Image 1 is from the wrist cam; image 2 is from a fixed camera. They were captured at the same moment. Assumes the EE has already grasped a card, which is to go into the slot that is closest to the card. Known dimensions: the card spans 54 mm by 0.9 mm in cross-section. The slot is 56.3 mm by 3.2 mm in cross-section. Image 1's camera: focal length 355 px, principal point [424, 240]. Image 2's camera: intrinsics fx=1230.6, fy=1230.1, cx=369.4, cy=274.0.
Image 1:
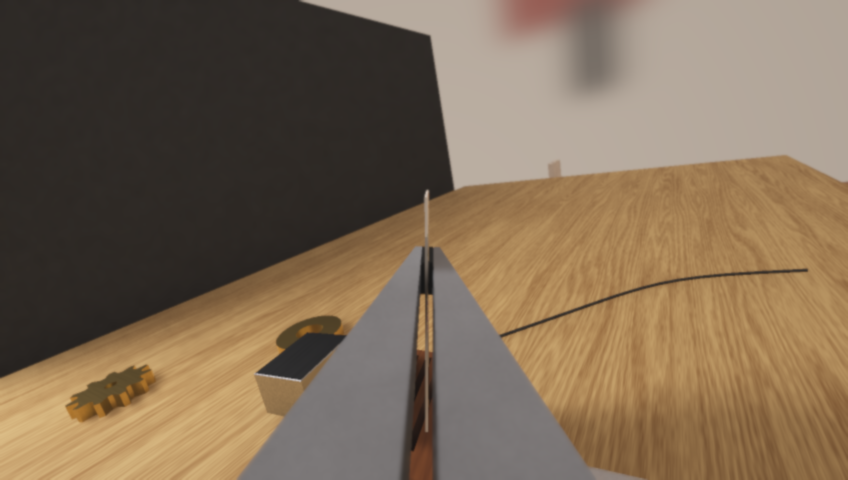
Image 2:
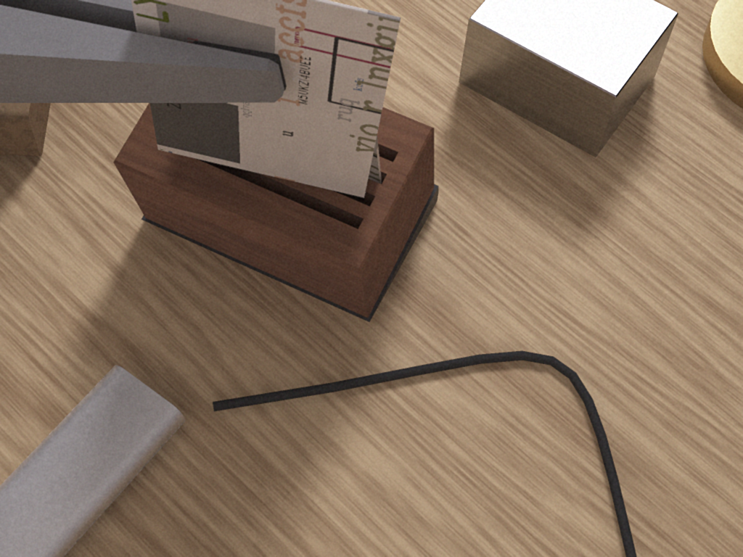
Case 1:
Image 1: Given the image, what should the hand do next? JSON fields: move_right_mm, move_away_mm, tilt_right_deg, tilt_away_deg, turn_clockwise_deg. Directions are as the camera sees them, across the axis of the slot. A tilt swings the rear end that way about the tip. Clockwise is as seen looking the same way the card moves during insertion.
{"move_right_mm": 0.5, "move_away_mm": 0.0, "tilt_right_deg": 1, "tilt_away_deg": -8, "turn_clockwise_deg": 14}
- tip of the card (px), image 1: [427, 389]
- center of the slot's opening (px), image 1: [428, 397]
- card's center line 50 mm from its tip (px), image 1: [427, 279]
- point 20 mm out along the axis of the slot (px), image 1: [429, 359]
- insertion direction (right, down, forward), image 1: [-0.02, 0.95, 0.31]
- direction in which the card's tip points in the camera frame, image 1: [0.00, 0.98, 0.18]
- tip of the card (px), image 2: [261, 172]
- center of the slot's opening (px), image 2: [263, 181]
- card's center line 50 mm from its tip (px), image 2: [261, 78]
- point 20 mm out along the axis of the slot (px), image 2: [252, 148]
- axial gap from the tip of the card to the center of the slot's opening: 5 mm
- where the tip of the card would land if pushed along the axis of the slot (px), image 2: [263, 179]
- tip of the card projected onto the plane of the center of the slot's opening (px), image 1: [427, 397]
